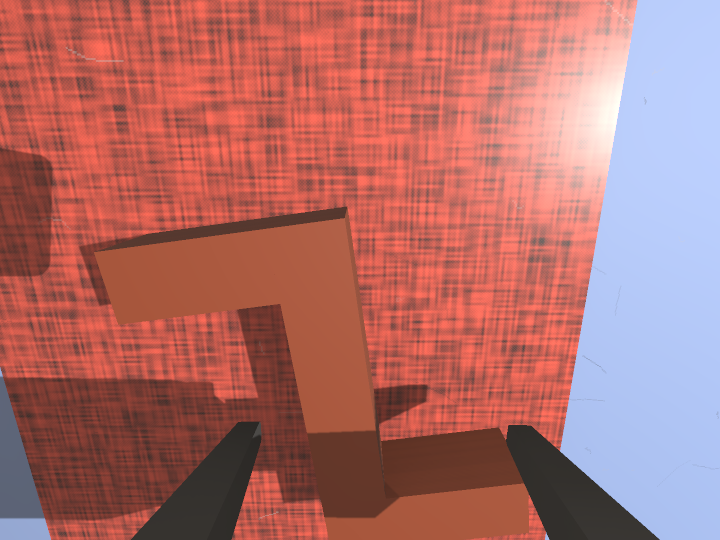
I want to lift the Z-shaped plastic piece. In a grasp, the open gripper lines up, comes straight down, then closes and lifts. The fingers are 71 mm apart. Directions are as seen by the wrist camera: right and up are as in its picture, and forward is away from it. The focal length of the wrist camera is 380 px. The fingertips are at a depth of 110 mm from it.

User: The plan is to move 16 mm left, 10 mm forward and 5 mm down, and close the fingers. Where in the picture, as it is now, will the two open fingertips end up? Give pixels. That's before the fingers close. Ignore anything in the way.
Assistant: (218, 431) and (445, 434)

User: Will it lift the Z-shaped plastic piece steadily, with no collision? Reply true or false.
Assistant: true
